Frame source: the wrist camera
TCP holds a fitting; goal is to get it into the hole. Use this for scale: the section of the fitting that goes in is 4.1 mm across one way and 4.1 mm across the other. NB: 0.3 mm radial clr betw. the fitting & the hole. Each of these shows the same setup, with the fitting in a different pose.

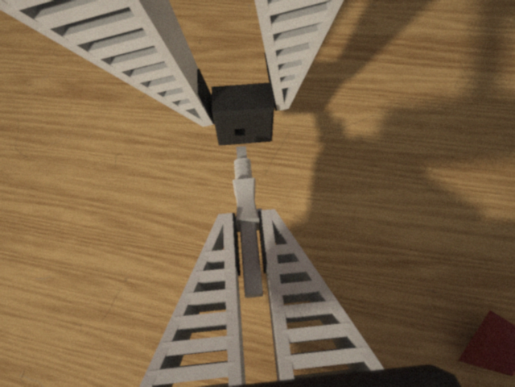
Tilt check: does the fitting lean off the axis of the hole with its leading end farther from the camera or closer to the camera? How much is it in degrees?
0°

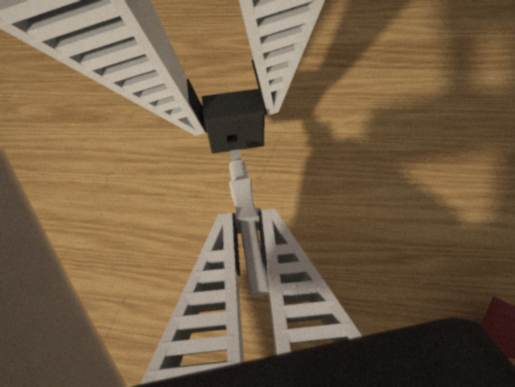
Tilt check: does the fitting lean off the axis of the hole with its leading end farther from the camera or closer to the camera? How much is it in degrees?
0°

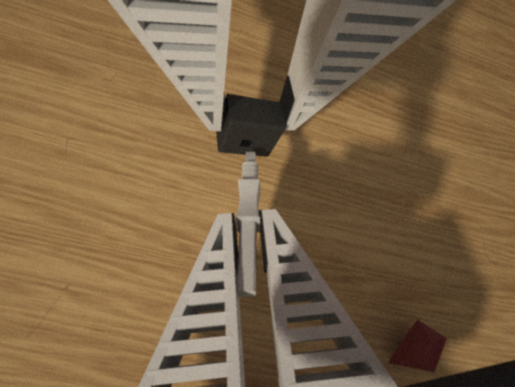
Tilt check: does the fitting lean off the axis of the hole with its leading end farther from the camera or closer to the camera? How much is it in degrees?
farther, 8°

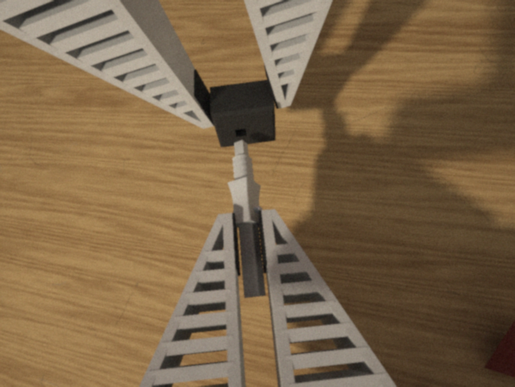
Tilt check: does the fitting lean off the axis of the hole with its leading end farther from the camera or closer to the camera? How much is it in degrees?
closer, 8°

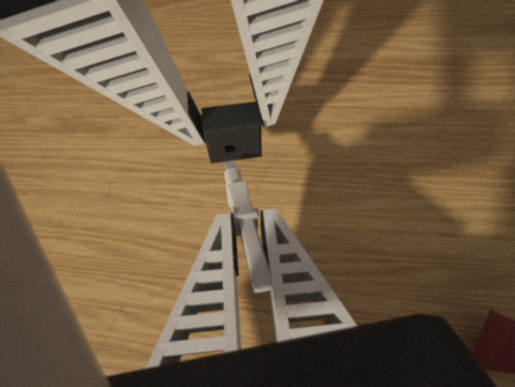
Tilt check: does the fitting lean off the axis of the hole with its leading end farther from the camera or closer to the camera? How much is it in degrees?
farther, 9°

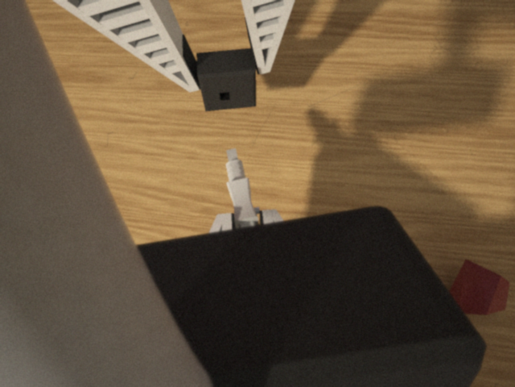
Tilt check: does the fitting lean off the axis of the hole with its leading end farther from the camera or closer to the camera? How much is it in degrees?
farther, 1°

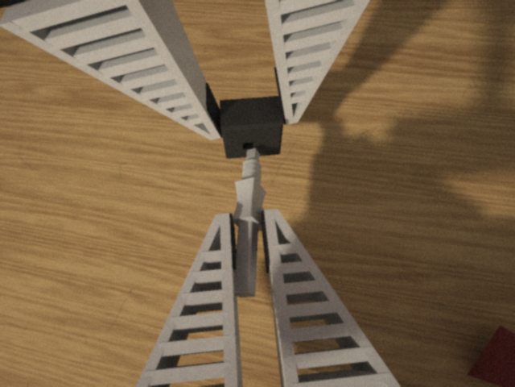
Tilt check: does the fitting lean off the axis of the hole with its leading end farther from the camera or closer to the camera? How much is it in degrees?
farther, 4°

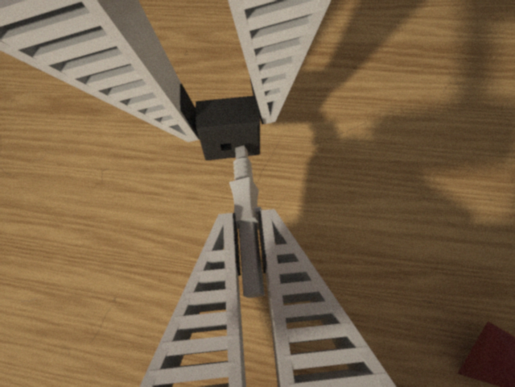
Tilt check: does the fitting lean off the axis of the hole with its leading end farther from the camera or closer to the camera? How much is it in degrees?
closer, 1°
